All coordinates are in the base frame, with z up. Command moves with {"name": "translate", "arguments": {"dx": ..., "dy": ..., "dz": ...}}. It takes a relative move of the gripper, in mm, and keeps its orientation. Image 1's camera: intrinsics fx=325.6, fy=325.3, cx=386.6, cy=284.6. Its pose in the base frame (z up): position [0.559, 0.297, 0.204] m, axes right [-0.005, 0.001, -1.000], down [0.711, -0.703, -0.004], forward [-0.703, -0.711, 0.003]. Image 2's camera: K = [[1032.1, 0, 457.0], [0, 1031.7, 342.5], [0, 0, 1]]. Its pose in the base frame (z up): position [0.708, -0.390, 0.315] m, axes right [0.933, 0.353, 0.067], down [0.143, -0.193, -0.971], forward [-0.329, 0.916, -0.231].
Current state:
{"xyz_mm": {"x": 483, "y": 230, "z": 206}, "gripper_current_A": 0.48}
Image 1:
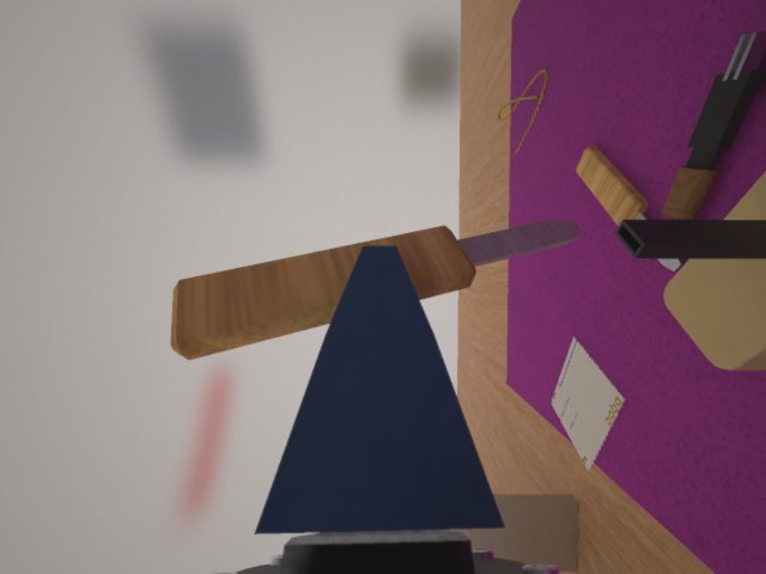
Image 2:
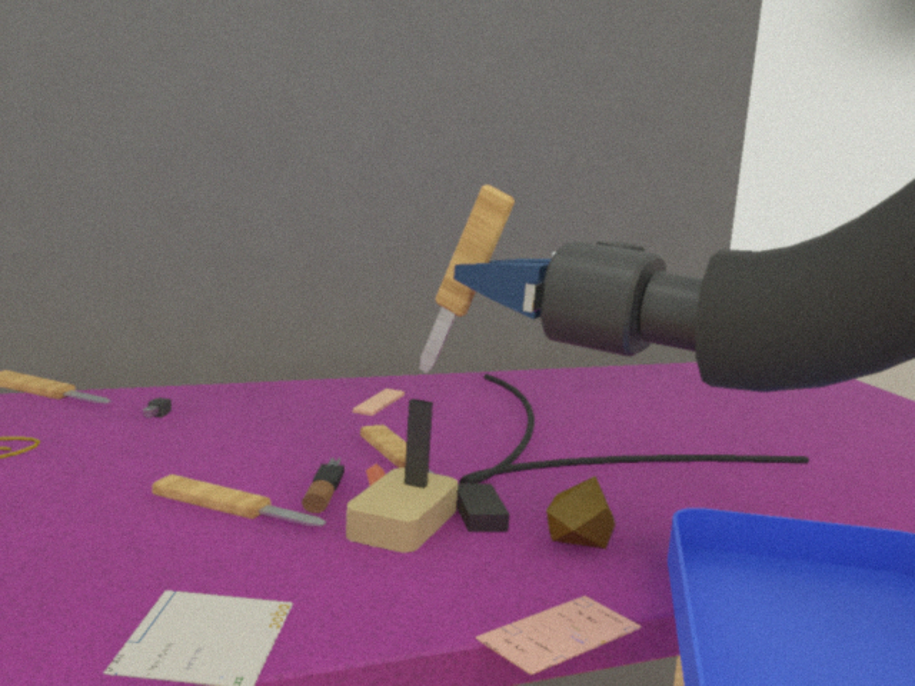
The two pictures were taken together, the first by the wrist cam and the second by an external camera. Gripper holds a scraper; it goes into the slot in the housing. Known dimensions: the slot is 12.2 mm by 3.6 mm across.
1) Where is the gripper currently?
{"x": 483, "y": 230, "z": 206}
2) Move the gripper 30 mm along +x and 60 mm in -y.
{"name": "translate", "arguments": {"dx": 30, "dy": -60, "dz": 0}}
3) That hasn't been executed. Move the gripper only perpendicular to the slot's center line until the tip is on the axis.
{"name": "translate", "arguments": {"dx": 1, "dy": -4, "dz": 0}}
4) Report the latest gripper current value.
0.48 A
